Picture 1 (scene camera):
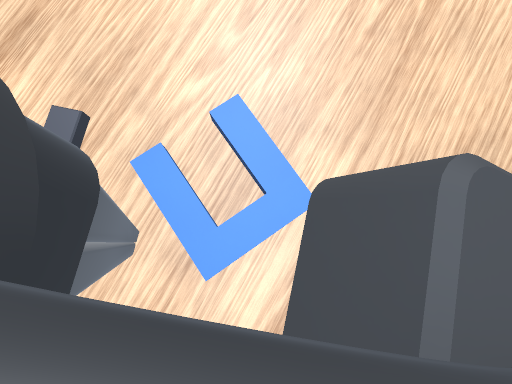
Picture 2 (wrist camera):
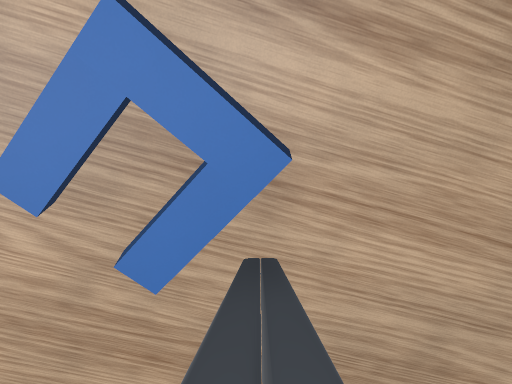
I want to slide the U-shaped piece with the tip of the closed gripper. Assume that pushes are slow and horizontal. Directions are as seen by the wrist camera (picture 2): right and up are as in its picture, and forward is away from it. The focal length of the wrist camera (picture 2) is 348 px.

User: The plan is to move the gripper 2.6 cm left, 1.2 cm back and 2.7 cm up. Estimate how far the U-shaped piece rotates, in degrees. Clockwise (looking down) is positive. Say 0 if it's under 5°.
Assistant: 0

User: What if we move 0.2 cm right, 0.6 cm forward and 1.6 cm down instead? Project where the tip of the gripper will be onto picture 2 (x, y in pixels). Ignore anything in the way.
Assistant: (264, 294)
